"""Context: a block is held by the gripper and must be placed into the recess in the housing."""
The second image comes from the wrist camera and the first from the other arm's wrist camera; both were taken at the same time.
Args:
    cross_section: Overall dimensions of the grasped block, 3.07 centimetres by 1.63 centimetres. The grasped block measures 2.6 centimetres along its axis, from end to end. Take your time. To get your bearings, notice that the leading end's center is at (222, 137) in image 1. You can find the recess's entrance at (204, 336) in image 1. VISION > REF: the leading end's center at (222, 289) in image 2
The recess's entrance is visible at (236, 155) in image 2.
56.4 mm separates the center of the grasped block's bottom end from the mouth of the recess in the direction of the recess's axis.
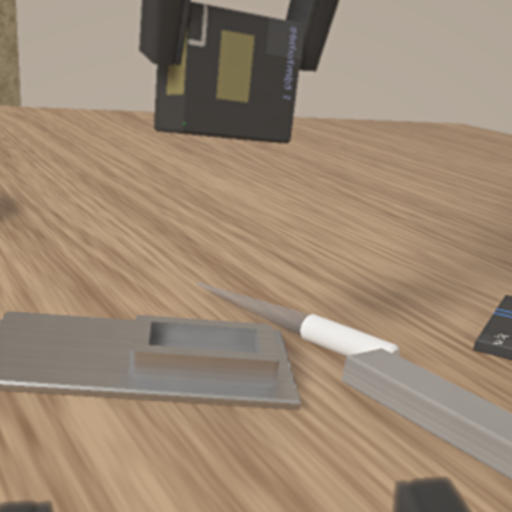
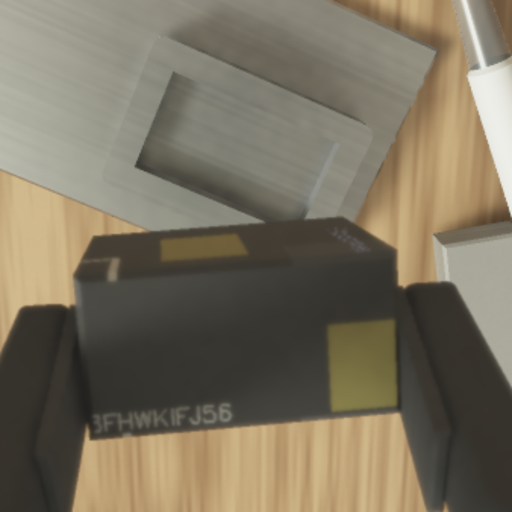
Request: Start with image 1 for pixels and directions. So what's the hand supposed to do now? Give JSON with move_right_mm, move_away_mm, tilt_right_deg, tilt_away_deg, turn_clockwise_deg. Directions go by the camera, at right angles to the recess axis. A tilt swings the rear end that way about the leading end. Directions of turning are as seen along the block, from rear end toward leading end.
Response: {"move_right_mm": 0.0, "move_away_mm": 7.2, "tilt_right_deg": 0, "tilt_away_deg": -8, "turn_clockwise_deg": 27}
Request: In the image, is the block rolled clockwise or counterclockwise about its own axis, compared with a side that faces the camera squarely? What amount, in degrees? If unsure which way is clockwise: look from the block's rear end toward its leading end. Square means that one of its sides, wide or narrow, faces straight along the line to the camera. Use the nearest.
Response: Counterclockwise, 30°
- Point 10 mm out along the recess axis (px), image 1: (207, 305)
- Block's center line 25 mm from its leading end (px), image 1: (232, 22)
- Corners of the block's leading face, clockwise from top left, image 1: (156, 131), (184, 133), (286, 144), (255, 141)
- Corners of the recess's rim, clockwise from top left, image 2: (172, 71), (340, 144), (297, 235), (134, 167)
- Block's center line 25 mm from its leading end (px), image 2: (241, 343)
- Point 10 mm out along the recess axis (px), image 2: (238, 166)
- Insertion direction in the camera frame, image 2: [0.00, -0.30, 0.95]
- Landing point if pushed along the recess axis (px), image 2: (219, 190)
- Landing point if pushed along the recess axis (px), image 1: (204, 346)
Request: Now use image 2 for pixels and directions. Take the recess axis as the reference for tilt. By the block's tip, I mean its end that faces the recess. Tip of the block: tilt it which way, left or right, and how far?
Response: 3° to the right
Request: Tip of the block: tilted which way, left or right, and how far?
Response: 3° to the left
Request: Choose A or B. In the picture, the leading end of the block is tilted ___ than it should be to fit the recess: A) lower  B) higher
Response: A
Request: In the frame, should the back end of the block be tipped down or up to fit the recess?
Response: down
